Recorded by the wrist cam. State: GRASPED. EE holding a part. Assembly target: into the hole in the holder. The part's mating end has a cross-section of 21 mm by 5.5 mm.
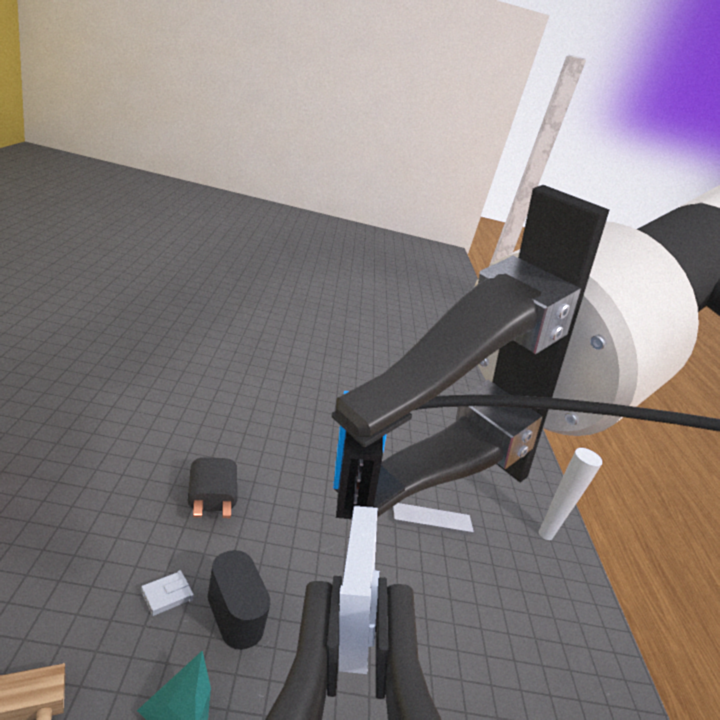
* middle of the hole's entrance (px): x=358, y=488
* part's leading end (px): x=364, y=540
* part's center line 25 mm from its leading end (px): x=355, y=625
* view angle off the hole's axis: 47°
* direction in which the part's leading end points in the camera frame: [0.09, -0.42, 0.90]
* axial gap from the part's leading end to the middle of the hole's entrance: 16 mm
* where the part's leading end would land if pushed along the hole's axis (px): x=366, y=491
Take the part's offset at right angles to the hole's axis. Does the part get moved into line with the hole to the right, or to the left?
left
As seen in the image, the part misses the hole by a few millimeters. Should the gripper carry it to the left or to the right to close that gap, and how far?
To the left, 2 mm
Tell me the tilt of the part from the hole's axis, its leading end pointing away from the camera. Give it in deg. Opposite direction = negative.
+9
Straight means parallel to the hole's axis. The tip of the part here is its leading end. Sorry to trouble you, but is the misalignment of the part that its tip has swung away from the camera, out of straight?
Yes
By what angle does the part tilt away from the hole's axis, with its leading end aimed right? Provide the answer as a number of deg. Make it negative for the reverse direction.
+3
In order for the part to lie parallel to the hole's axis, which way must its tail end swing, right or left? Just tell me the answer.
right
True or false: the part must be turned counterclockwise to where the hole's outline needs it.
False
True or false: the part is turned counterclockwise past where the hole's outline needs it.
True
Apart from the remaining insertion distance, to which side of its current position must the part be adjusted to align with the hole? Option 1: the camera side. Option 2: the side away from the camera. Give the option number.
1
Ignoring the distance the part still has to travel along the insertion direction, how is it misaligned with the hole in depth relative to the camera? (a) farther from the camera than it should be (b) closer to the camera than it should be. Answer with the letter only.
a
